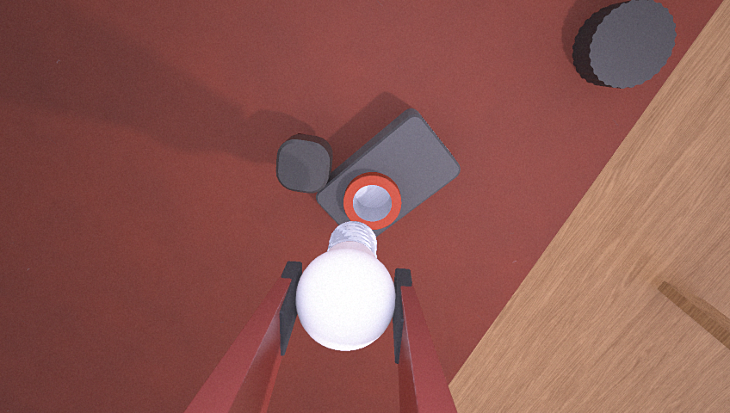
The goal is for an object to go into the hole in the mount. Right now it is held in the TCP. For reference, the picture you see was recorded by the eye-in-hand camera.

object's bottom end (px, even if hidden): (353, 241)
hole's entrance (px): (372, 203)
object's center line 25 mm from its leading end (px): (350, 264)
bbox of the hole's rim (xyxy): [352, 185, 391, 221]
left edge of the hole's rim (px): (352, 201)
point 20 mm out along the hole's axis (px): (371, 214)
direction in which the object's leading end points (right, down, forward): [0.03, -0.36, 0.93]
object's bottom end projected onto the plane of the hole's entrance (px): (358, 202)
